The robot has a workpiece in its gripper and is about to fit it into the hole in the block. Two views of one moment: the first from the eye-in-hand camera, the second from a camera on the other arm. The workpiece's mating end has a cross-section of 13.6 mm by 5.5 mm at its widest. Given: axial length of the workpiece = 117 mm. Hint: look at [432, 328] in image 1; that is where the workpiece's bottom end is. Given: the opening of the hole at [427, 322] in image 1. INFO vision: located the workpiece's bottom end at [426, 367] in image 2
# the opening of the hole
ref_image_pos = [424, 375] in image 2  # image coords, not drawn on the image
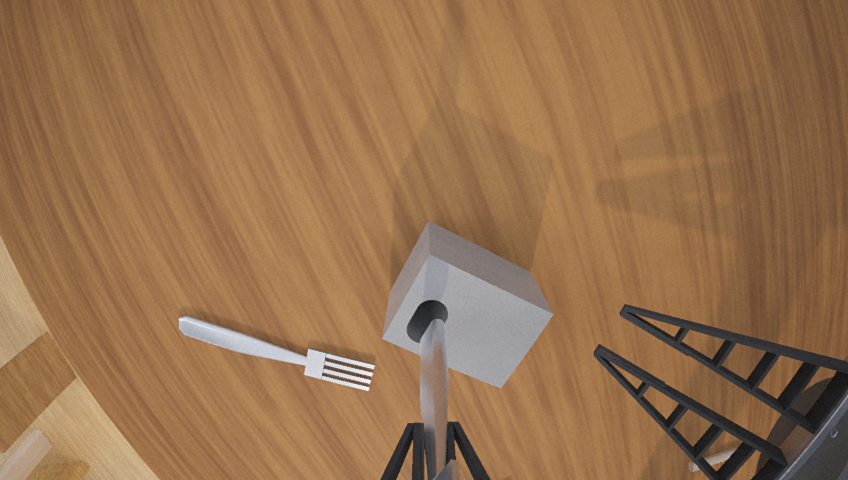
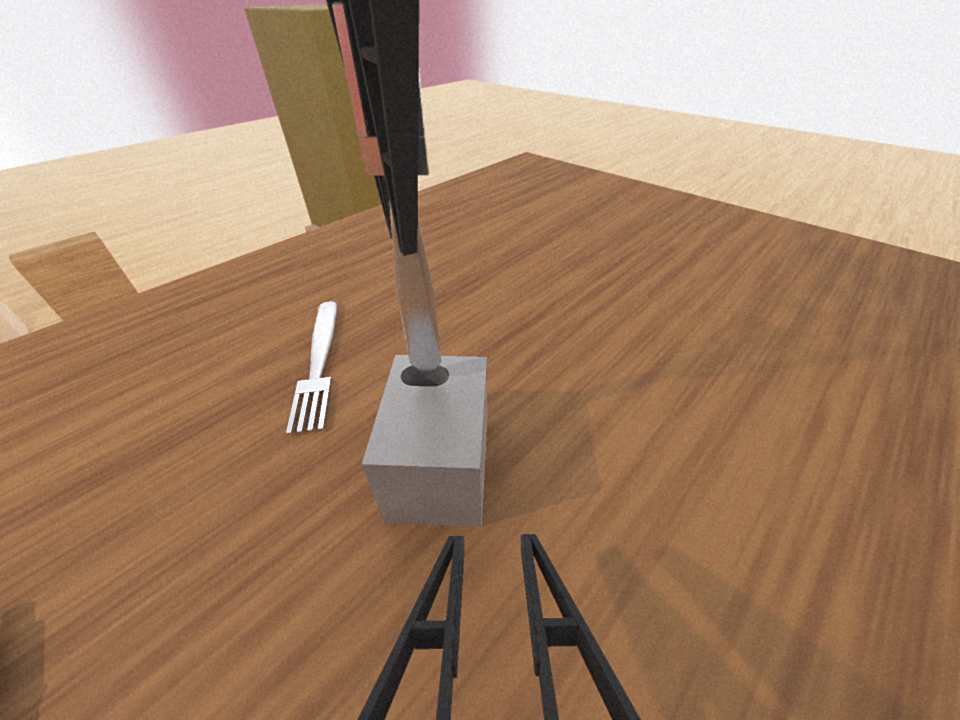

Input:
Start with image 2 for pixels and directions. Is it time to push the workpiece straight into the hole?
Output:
Yes. It's lined up and straight, so push it straight in.
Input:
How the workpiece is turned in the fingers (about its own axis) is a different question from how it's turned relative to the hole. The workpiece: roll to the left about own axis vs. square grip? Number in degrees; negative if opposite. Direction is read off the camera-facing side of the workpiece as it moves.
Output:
29
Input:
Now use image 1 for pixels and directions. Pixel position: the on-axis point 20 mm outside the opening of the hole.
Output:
[427, 348]
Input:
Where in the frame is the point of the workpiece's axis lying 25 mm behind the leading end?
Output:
[433, 363]
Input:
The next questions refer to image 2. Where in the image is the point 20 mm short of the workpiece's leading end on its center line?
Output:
[421, 331]
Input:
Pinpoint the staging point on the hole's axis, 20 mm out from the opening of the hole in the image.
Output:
[419, 340]
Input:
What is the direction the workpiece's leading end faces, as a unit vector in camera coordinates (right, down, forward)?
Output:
[0.01, 0.73, 0.68]
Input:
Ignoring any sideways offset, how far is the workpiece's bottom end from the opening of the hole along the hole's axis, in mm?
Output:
6 mm
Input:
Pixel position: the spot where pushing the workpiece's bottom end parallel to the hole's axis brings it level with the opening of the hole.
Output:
[427, 377]
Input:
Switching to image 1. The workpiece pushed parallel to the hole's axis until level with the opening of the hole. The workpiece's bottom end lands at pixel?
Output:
[431, 320]
